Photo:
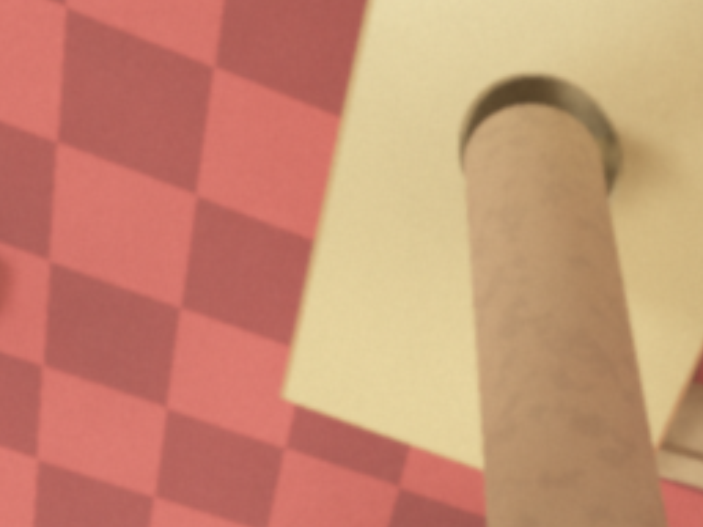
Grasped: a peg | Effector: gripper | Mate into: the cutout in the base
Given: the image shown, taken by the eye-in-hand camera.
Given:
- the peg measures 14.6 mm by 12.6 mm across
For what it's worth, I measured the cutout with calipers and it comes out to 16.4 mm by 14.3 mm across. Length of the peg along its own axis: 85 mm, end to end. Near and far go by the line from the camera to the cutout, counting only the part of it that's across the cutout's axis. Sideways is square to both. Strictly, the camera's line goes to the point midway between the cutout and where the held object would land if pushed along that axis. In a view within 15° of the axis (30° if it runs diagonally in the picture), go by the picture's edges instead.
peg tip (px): (533, 169)
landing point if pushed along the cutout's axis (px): (536, 161)

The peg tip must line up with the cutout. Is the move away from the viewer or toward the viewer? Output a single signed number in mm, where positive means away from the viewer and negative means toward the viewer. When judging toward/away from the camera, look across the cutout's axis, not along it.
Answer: -0.4
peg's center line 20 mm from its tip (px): (550, 302)

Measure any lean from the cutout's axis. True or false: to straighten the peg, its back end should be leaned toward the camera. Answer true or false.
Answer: true

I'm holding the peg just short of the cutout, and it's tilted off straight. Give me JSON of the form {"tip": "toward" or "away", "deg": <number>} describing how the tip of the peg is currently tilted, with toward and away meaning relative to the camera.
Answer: {"tip": "toward", "deg": 5}
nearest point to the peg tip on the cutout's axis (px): (538, 166)
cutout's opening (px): (541, 158)

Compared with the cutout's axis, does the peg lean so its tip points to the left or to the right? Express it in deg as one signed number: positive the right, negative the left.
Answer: -15

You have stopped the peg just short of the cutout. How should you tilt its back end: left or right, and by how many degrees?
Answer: Left, 15°
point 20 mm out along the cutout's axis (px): (506, 250)

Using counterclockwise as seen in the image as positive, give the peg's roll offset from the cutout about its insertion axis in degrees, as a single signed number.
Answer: 20

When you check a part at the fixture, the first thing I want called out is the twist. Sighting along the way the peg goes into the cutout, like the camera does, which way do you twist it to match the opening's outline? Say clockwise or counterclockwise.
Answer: clockwise
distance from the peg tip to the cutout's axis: 0.5 mm
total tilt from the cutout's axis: 15°
